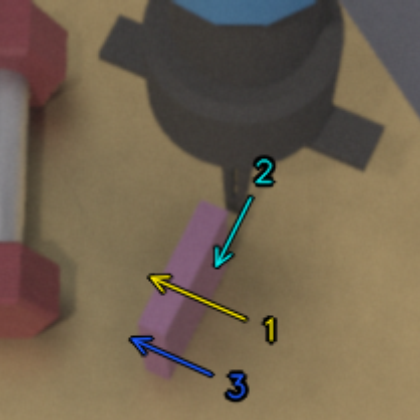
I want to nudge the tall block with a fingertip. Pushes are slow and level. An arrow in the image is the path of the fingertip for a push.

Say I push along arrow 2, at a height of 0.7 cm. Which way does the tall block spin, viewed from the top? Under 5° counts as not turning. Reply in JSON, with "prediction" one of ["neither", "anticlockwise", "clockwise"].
{"prediction": "neither"}
